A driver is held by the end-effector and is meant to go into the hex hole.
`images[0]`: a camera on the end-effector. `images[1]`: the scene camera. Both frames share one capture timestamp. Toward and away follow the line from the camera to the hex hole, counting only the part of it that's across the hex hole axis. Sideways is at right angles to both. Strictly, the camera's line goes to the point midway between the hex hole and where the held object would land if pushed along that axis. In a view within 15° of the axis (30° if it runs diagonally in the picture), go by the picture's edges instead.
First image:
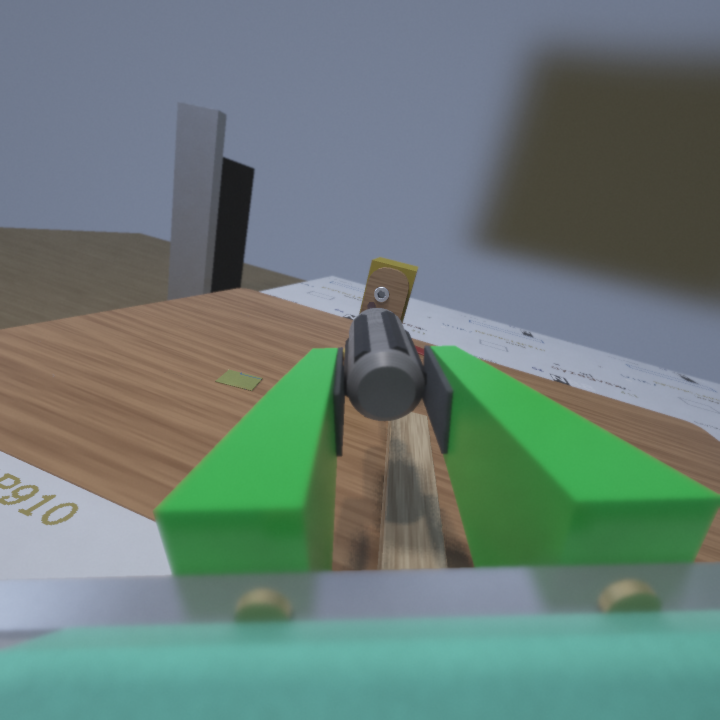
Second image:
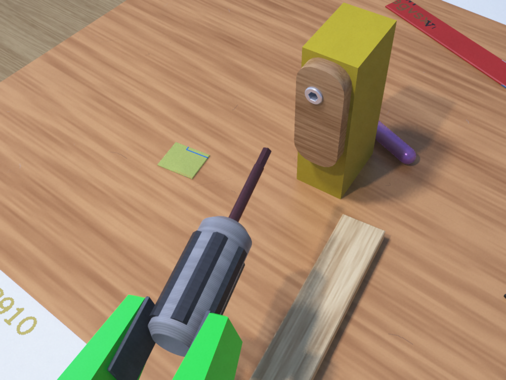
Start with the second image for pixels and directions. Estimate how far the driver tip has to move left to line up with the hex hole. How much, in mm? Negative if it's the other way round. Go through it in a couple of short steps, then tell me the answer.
Tip at (267, 150), hex hole at (312, 96)
Gap along the axis ≈ 40.4 mm
Pushed straight in, it lands at (312, 96)
Its miss has a component of 0.4 px left
Scale that way ≈ 2.13 px/mm
Offset = 0.4 / 2.13 = 0.2 mm
Answer: -0.2
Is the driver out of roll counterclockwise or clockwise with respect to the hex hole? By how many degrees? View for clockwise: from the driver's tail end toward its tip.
Unclear from this view: somewhere between 13° clockwise and 19° counterclockwise. I'd look again from closer, or from another side.
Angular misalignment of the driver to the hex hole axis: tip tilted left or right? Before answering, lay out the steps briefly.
Tip at (267, 150)
50 mm back along its center line: (222, 242)
If it were straight, that would be at (199, 230)
The difference has a component of 25.1 px right
At about 2.55 px/mm, that's 25.1 / 2.55 = 9.8 mm
Its tail end leans asin(9.8 / 50) = 11° that way, so its tip points left
Answer: left
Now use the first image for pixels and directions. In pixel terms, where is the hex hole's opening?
(381, 294)
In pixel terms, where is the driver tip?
(371, 305)
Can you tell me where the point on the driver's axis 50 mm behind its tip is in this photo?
(377, 337)
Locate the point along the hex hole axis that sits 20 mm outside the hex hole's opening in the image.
(376, 299)
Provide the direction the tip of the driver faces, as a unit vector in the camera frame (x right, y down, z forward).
[-0.01, -0.39, 0.92]
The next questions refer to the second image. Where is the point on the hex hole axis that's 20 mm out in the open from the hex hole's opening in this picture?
(291, 122)
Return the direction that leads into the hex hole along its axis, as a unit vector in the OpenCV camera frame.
[0.54, -0.66, 0.52]
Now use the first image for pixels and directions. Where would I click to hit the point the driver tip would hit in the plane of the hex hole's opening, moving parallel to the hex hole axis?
(381, 294)
